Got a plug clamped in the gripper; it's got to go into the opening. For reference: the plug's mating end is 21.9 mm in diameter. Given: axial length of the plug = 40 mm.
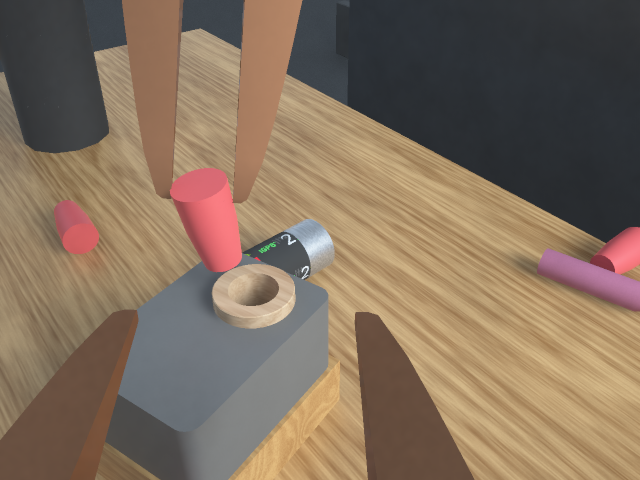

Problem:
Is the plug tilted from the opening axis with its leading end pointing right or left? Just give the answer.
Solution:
right
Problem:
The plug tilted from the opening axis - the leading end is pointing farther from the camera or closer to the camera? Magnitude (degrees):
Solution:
farther, 2 deg
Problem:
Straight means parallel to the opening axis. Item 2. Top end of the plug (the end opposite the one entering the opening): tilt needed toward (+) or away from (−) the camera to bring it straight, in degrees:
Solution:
-2°
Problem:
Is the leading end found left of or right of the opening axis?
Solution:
left
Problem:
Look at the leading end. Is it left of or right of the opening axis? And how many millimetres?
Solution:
left, 11.6 mm
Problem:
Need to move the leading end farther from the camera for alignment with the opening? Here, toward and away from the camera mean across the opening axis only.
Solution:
no
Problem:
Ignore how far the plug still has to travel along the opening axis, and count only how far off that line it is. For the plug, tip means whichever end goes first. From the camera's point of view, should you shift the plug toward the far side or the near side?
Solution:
The near side
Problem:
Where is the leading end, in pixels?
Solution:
(223, 259)
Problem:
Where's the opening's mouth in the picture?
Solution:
(253, 289)
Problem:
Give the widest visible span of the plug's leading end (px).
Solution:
39 px
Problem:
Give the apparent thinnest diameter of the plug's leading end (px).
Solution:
24 px
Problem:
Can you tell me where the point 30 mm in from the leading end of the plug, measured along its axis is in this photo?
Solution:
(205, 204)
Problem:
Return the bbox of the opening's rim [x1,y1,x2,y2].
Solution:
[227, 273, 278, 306]
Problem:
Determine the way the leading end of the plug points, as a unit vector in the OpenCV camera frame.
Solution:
[0.15, 0.76, 0.63]
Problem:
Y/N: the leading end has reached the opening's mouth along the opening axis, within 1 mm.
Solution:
no
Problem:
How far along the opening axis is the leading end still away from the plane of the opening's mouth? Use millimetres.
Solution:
9.5 mm
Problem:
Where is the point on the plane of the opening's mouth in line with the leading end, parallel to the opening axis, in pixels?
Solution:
(225, 276)
